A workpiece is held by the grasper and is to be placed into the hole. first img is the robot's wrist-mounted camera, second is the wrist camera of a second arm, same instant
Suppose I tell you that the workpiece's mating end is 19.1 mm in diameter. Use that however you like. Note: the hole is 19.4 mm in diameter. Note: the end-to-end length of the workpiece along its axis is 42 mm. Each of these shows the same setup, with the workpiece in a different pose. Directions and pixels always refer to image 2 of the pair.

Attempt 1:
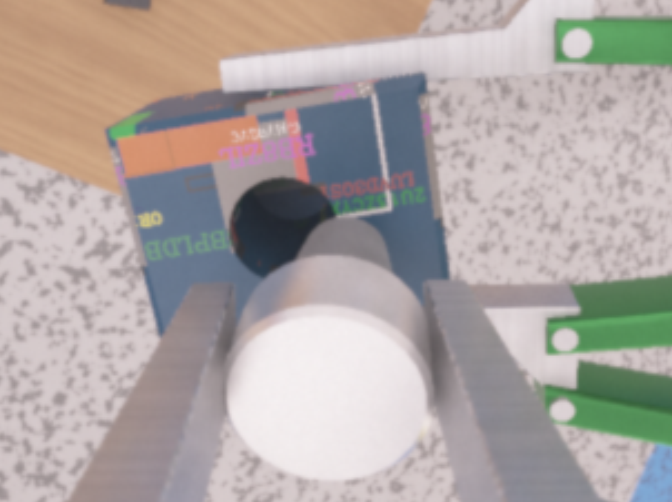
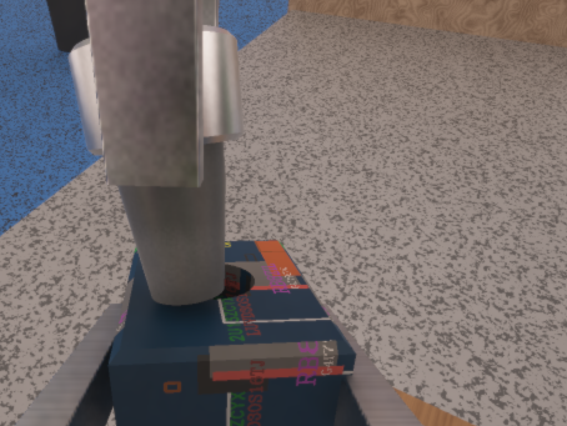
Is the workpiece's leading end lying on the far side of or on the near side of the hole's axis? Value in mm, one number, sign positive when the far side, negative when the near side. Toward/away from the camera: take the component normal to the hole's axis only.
-10.3
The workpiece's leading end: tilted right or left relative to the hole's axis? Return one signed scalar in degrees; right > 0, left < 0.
7
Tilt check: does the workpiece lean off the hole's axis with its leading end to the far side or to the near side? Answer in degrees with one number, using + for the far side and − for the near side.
-6
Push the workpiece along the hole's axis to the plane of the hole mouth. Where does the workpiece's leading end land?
(188, 301)
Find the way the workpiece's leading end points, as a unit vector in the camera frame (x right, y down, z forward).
[0.11, 0.92, 0.37]
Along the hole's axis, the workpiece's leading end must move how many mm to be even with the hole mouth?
2.3 mm

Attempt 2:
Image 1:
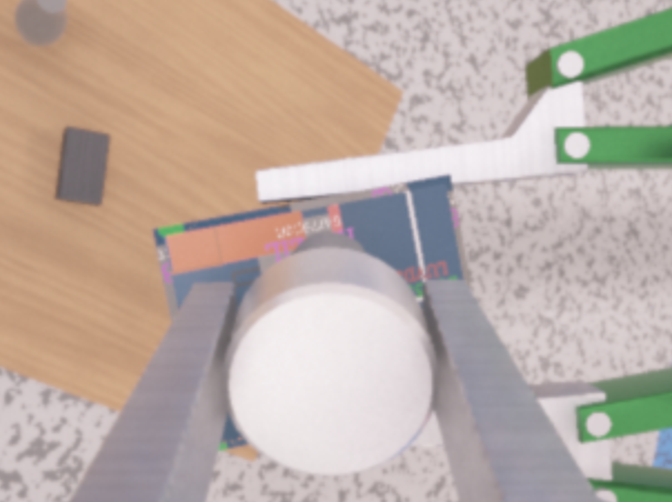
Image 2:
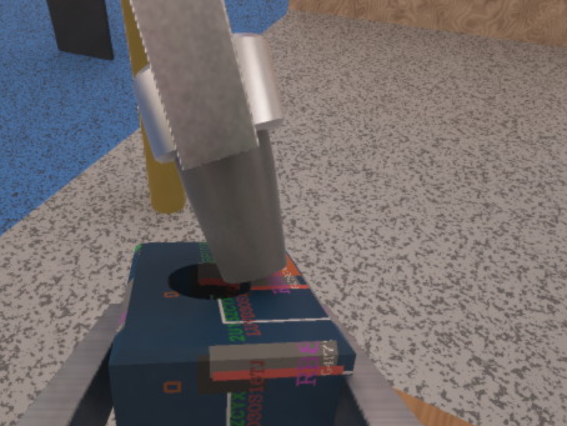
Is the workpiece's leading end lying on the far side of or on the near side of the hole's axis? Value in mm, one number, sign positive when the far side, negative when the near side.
-0.4
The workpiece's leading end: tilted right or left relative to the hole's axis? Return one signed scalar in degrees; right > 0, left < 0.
17
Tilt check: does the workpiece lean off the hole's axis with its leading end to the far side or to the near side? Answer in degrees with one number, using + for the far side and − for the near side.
-9
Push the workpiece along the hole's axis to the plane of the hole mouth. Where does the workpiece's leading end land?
(254, 281)
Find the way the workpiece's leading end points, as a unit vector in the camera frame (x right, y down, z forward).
[0.28, 0.92, 0.28]
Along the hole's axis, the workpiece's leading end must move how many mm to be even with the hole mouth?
2.5 mm

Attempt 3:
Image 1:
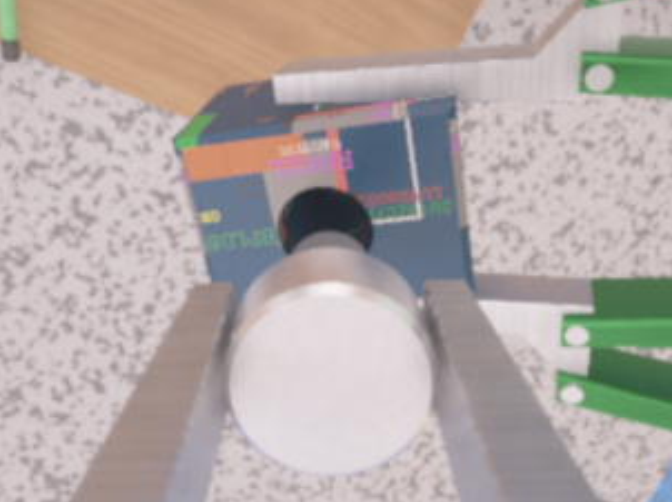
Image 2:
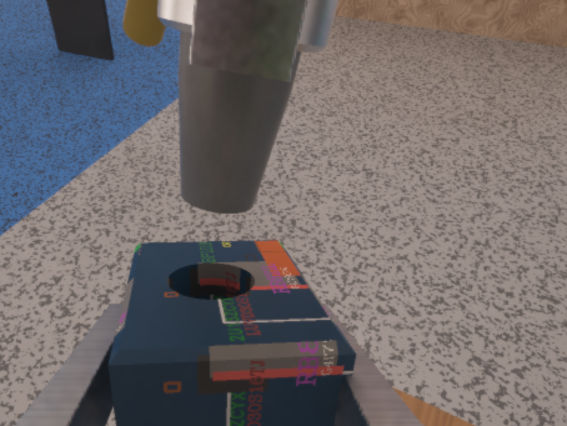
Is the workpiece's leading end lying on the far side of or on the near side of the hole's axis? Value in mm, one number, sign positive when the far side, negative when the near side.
-3.2
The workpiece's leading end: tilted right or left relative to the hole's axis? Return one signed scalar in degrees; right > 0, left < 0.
-8
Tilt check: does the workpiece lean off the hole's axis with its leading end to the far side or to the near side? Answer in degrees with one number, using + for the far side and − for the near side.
8
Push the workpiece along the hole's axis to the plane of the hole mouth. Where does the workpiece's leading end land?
(216, 285)
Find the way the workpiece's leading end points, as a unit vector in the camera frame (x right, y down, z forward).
[-0.15, 0.81, 0.57]
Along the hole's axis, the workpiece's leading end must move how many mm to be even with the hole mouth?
18.9 mm

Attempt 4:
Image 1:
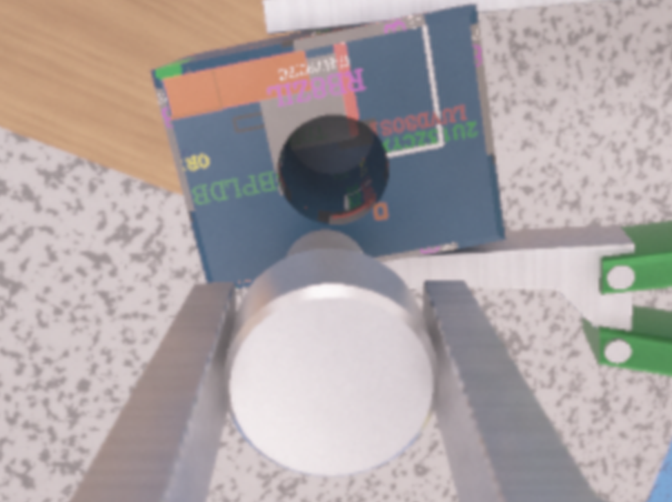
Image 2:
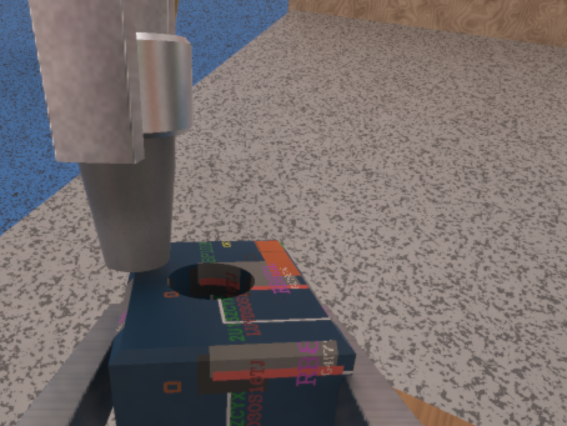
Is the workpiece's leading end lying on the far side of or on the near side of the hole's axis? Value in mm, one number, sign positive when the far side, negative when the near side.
4.8
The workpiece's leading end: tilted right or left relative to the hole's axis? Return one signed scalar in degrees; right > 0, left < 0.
1
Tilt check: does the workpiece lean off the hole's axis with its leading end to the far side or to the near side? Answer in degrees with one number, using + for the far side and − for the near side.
1
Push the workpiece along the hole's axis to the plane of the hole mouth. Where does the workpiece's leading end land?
(138, 273)
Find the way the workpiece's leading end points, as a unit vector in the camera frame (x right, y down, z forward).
[0.00, 0.88, 0.47]
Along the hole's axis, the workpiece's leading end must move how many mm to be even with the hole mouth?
3.5 mm
